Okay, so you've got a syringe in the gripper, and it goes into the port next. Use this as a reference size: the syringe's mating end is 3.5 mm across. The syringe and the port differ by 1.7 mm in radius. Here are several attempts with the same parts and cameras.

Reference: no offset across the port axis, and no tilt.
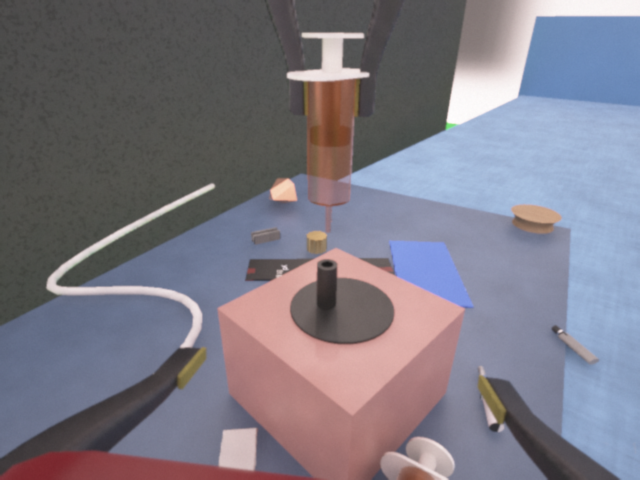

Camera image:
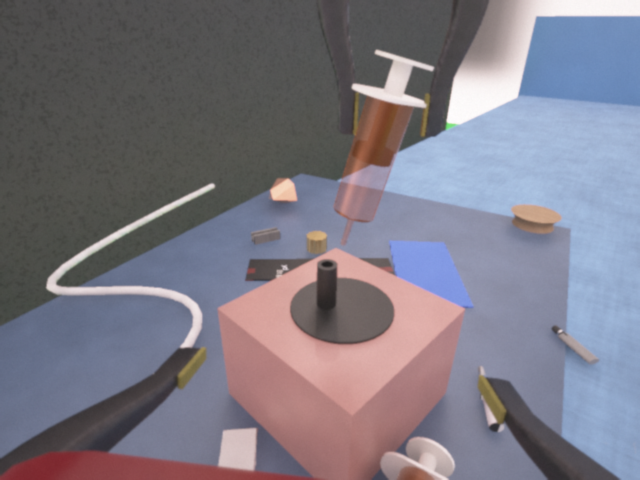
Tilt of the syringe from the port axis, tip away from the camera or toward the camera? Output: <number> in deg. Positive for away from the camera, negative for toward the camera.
-1
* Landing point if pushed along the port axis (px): (341, 266)

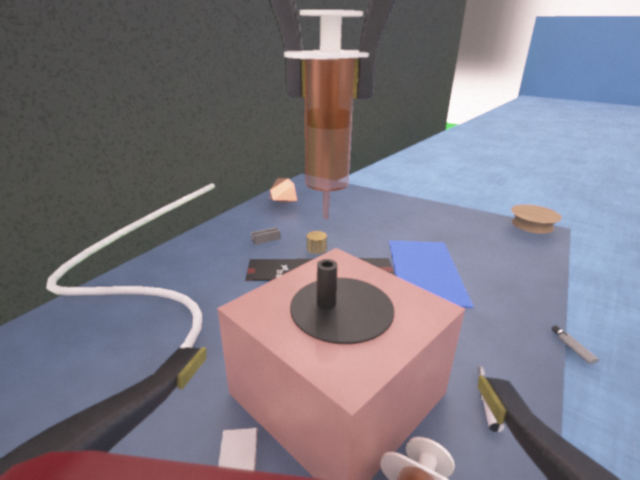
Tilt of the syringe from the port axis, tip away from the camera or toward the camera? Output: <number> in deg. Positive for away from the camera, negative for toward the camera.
0
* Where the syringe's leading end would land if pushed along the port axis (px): (325, 264)

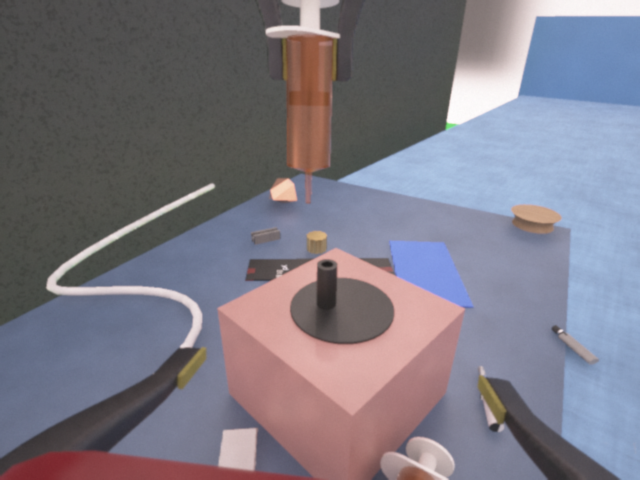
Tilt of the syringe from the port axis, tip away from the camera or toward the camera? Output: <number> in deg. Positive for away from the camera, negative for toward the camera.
-10
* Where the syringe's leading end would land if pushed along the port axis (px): (308, 262)

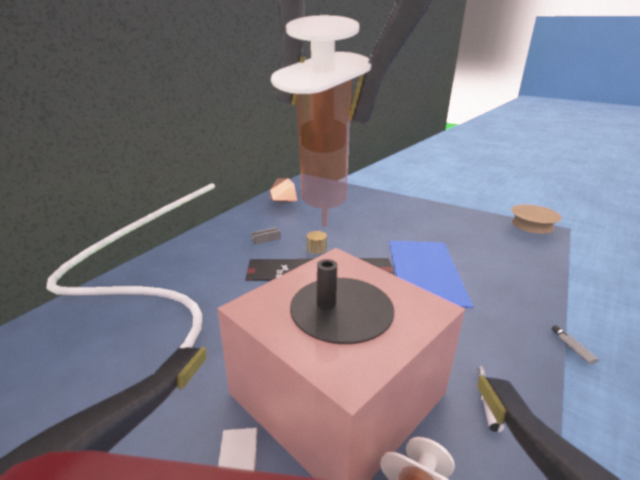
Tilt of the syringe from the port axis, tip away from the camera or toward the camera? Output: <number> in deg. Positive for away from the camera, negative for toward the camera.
15
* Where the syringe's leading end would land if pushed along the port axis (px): (323, 268)

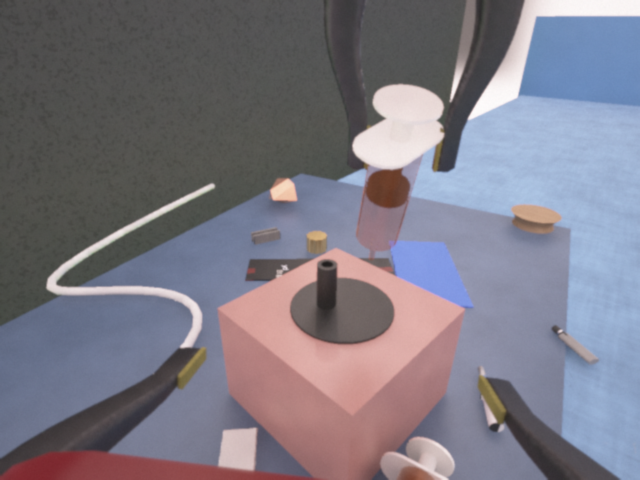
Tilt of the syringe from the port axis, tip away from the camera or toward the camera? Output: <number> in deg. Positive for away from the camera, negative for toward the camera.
20
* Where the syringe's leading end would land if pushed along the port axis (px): (370, 265)
